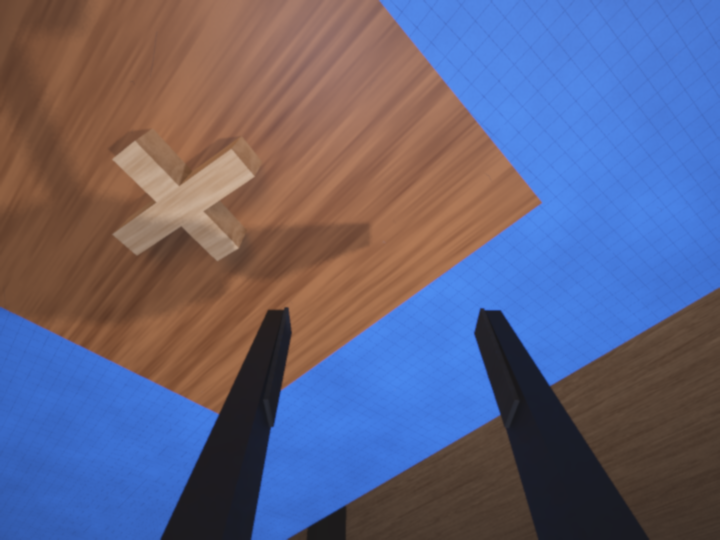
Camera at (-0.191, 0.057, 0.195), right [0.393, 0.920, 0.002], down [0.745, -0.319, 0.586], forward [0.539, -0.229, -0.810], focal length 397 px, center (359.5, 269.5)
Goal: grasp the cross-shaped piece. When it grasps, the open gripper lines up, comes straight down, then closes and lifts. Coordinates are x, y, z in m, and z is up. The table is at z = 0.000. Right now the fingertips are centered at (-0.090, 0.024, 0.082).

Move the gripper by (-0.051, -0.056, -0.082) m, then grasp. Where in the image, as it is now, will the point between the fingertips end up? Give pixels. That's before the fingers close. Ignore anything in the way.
(238, 176)

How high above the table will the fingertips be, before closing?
0.000 m

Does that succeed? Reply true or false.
false

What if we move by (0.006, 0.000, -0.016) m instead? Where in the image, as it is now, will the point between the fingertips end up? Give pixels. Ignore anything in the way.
(387, 304)

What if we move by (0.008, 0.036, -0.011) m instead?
(474, 288)

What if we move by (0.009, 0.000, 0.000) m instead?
(391, 335)

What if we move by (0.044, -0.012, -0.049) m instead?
(387, 318)

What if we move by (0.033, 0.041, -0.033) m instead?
(484, 295)

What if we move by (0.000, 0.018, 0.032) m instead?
(441, 373)

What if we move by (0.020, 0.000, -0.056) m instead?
(391, 272)

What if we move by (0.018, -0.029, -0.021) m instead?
(338, 333)
